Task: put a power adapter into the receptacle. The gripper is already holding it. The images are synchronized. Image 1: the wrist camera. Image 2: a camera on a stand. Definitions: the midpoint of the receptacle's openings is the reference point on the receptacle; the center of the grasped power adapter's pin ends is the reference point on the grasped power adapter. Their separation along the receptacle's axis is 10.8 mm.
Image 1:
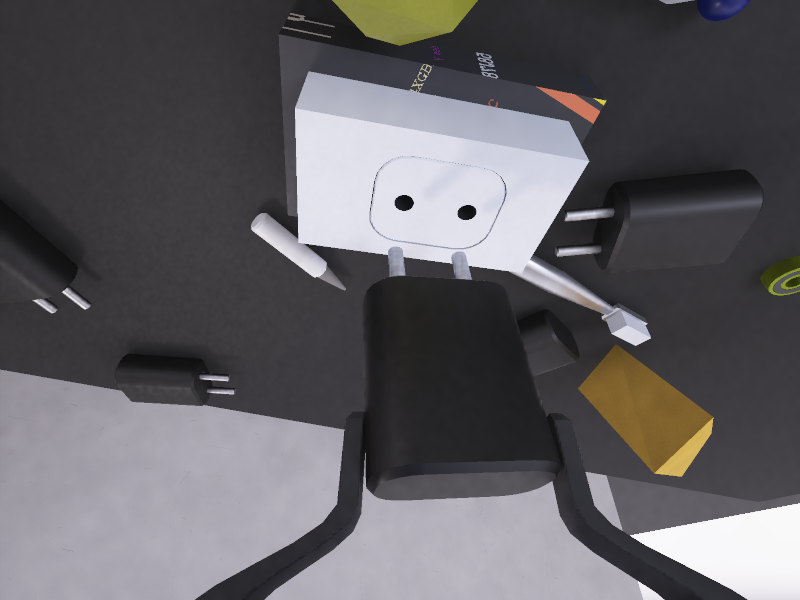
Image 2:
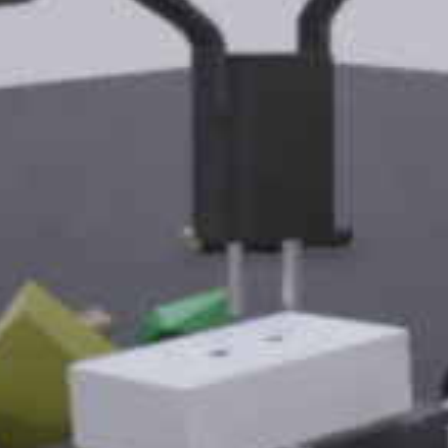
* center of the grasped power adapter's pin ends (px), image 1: (427, 253)
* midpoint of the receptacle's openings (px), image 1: (435, 207)
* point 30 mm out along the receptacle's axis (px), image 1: (441, 284)
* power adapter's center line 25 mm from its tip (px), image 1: (438, 323)
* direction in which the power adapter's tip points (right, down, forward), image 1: [-0.08, -0.78, 0.61]
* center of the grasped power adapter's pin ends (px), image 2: (263, 308)
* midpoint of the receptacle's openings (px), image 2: (247, 346)
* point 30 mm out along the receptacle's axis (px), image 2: (239, 230)
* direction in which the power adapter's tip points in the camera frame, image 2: [0.00, 0.99, 0.12]
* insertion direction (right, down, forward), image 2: [0.06, 0.98, 0.17]
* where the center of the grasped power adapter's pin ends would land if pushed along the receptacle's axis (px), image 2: (266, 351)
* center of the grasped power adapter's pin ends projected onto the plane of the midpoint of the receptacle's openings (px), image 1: (426, 228)

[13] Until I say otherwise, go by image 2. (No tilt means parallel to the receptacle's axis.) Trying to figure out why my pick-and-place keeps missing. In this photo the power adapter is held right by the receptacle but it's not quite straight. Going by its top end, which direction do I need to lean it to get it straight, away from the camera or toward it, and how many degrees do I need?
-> Toward the camera, 3.3°

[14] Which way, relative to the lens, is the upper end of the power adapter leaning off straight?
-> Away from the lens

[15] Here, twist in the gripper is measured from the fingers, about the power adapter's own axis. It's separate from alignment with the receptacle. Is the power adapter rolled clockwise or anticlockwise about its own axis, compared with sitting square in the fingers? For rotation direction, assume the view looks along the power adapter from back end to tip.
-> clockwise

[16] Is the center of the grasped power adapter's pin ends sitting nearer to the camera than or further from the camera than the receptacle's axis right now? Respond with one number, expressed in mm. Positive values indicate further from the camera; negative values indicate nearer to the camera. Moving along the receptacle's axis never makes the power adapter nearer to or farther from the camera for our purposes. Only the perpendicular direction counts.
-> -6.8

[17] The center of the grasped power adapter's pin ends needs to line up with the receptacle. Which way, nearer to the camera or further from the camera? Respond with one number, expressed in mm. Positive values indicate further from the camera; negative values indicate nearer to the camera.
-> 6.8

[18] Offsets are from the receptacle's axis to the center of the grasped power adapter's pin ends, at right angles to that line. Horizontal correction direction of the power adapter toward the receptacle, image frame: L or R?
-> L

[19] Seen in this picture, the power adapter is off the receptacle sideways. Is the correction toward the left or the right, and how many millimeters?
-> Toward the left, 4.7 mm

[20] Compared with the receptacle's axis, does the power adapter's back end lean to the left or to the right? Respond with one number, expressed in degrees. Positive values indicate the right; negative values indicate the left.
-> 3.6
